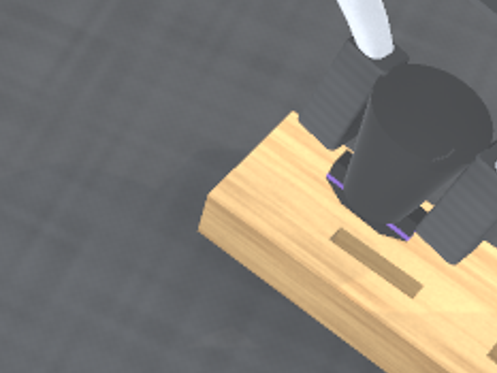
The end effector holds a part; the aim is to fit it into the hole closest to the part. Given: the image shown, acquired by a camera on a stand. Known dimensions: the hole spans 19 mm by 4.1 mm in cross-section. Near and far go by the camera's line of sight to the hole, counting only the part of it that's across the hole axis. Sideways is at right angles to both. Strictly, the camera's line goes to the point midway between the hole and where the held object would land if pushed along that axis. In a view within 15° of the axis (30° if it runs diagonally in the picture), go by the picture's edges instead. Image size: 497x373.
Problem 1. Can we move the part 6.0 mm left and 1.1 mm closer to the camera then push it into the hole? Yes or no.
No. That move goes the wrong way. Tilt the part's tail end 5° left, pivoting on its tip. Move the part 6.0 mm right and 1.1 mm closer to the camera. Then push it straight in.
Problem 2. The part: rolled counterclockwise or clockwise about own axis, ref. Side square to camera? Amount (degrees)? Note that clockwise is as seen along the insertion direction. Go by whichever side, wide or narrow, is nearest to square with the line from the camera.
8° clockwise
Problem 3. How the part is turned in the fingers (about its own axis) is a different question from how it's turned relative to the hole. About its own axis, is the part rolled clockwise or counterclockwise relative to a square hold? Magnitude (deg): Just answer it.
6° counterclockwise
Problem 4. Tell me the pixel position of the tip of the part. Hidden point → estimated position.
(362, 216)
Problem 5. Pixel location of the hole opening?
(375, 262)
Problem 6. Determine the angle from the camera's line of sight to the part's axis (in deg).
35
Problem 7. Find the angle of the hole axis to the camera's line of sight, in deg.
34
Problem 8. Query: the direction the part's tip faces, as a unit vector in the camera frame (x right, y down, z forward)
[-0.07, 0.54, 0.84]
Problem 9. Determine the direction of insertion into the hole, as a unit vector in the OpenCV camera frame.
[-0.01, 0.59, 0.81]
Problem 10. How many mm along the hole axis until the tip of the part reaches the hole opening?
10.3 mm
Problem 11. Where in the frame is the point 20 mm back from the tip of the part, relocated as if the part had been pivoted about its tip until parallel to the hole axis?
(391, 155)
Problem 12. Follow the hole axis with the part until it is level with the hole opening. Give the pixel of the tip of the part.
(349, 243)
